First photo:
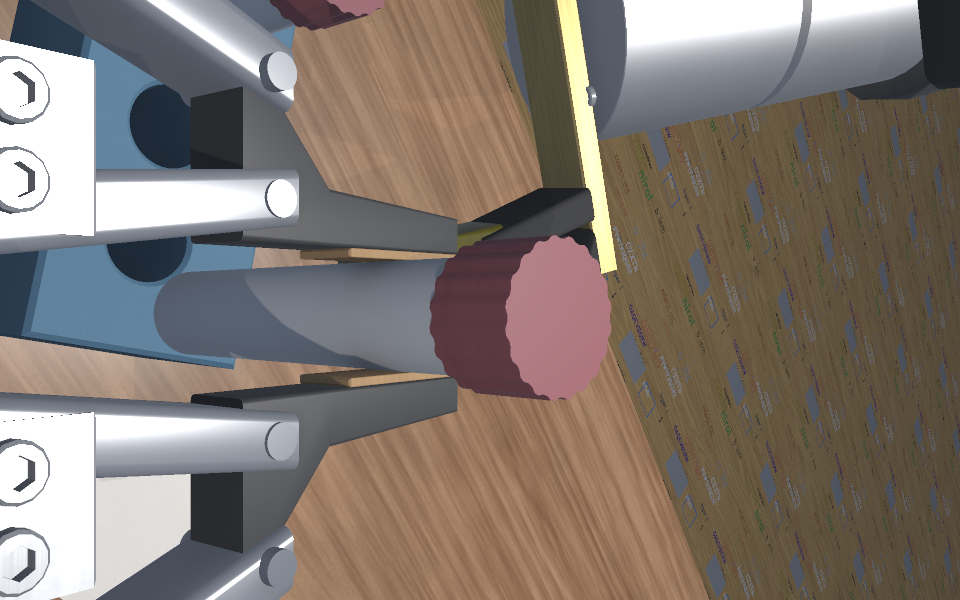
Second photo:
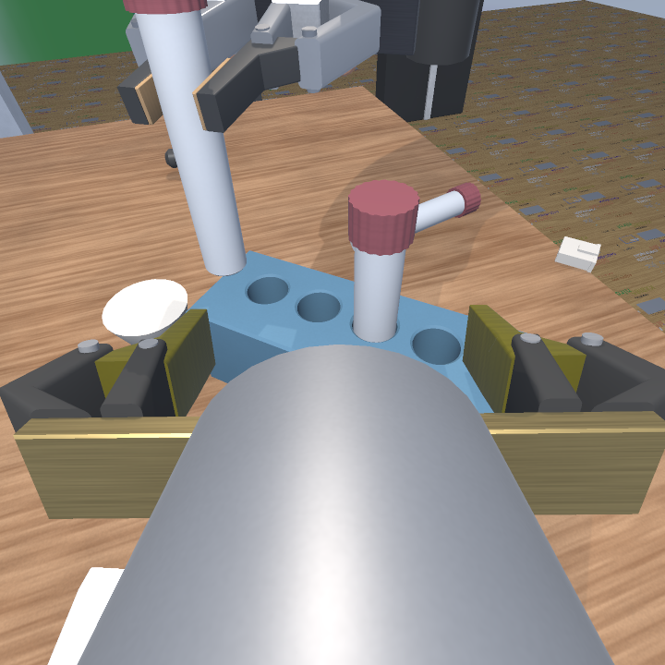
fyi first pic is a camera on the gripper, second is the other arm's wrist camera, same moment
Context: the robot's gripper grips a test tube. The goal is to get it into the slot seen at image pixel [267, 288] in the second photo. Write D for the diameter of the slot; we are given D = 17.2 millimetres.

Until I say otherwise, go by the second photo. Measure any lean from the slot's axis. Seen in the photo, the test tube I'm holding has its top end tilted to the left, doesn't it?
No
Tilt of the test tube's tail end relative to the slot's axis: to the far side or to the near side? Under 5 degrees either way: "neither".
neither
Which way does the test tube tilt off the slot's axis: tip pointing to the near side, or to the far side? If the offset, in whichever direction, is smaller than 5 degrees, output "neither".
neither
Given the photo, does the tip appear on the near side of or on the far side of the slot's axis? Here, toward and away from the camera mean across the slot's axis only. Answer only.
far side
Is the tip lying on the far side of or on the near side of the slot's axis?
far side
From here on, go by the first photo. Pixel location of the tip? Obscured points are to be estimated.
[191, 313]
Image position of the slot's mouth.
[149, 239]
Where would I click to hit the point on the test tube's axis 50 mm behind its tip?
[345, 315]
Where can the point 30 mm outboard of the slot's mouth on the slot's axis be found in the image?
[229, 234]
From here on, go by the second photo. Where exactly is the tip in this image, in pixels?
[226, 264]
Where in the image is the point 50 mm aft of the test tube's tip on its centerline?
[196, 133]
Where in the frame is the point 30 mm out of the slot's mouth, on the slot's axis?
[255, 225]
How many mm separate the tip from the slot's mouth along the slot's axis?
11.7 mm
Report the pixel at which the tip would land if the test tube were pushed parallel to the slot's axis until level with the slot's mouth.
[232, 287]
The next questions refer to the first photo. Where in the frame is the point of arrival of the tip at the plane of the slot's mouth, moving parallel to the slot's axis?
[161, 311]
